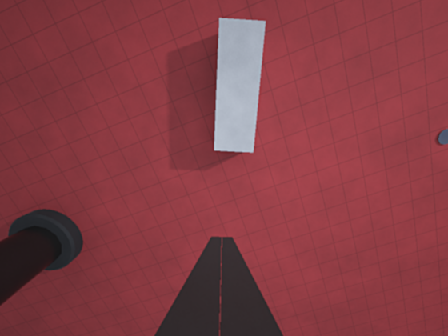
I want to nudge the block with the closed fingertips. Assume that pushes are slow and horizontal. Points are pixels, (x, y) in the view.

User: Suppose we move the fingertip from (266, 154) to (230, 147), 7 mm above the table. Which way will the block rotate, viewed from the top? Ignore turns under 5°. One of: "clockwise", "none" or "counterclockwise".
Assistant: clockwise
